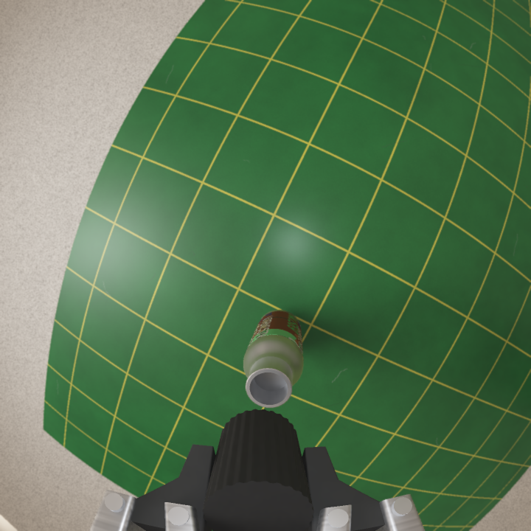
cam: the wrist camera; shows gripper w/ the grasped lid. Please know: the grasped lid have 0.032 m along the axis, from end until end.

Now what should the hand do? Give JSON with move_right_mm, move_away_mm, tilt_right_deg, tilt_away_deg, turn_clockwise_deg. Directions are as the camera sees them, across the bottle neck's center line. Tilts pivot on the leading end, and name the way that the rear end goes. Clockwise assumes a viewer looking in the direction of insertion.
{"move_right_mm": -0.1, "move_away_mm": -1.5, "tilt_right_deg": -5, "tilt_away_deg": 6, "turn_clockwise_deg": 0}
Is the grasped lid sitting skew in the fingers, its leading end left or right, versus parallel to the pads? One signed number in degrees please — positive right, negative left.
0
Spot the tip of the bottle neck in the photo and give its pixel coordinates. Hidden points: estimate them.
(268, 389)
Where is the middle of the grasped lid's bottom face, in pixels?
(259, 441)
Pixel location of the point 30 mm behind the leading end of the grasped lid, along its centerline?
(258, 511)
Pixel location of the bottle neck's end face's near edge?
(272, 368)
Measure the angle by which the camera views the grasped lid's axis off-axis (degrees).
34°
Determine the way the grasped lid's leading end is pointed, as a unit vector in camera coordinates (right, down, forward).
[-0.01, 0.02, 1.00]
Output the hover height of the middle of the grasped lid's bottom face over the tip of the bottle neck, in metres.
0.0316 m
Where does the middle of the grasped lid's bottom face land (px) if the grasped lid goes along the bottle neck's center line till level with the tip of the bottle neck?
(268, 392)
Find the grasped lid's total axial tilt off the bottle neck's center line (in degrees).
8°
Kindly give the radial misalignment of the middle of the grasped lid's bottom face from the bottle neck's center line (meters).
0.0016 m
